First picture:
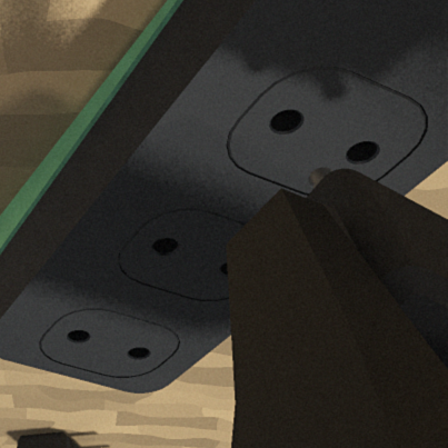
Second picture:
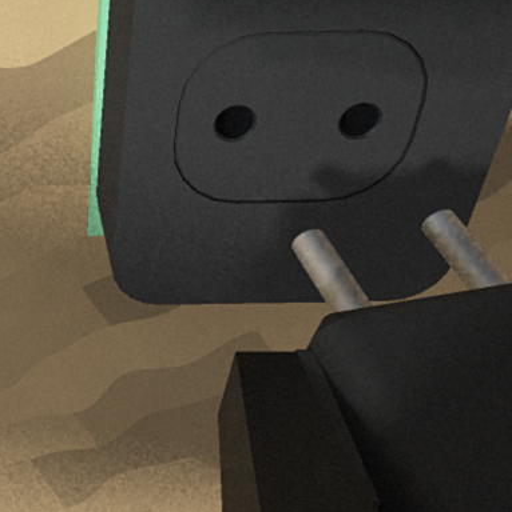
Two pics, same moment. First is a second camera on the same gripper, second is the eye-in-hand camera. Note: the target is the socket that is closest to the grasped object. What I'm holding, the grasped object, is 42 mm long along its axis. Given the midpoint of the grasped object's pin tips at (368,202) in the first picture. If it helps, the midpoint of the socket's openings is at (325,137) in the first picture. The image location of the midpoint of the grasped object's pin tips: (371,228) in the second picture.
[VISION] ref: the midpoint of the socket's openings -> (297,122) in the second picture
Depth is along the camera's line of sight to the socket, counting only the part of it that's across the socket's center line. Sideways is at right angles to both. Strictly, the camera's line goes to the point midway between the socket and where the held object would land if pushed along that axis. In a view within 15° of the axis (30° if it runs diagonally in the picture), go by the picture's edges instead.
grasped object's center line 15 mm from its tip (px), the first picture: (405,254)
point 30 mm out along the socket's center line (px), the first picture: (385,259)
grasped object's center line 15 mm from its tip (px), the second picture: (438,318)
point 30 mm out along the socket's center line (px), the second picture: (377,239)
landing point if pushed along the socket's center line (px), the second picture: (314,145)
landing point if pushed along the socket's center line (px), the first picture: (325,117)
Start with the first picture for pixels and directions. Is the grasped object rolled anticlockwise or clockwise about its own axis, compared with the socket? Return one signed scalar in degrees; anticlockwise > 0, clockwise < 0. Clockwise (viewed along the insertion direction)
-1
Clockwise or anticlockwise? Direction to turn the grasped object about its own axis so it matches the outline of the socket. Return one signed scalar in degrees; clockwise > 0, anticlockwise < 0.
-1
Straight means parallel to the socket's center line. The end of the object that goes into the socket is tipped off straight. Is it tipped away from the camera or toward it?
away
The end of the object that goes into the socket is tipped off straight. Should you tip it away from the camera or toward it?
toward
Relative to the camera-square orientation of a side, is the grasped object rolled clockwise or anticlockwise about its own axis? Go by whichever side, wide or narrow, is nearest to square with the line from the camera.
anticlockwise
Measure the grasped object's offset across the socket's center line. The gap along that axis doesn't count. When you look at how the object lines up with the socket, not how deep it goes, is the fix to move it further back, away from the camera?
Yes
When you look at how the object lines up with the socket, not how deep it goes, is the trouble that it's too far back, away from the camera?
No
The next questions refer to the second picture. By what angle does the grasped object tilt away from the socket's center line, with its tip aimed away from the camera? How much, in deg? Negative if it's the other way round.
-17
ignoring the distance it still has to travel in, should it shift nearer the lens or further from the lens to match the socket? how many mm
nearer the lens, 5.3 mm
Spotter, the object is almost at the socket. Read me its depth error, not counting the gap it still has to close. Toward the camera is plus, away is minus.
-5.3 mm
